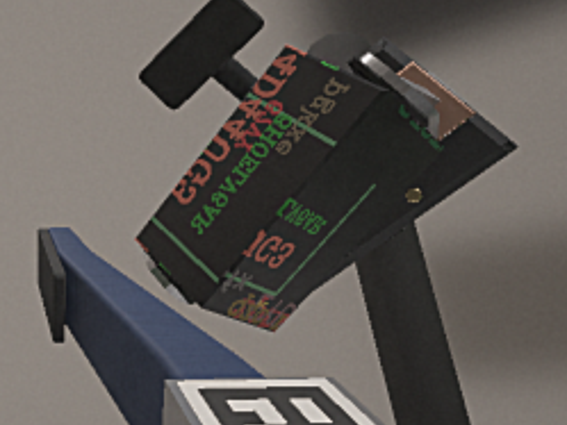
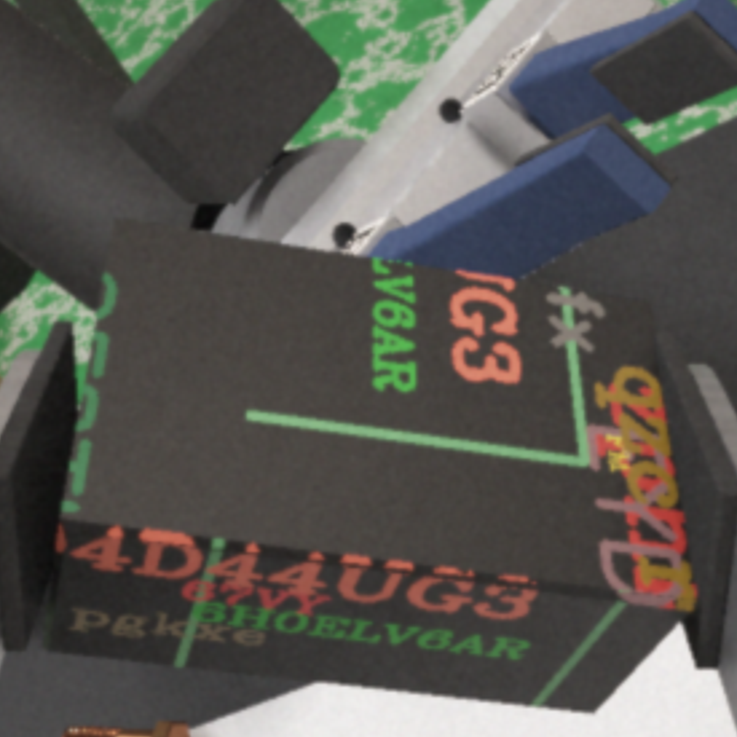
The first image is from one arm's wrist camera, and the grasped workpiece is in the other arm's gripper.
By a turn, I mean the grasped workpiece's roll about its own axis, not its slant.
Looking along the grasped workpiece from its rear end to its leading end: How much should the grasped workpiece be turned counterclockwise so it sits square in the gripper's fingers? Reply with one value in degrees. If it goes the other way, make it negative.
+12
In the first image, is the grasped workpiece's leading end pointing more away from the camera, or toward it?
toward
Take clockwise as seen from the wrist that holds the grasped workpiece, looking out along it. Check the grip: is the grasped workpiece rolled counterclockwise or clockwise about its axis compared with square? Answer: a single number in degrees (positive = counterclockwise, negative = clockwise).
-12
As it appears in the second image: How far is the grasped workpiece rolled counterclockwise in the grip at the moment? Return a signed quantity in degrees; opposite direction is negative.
-12
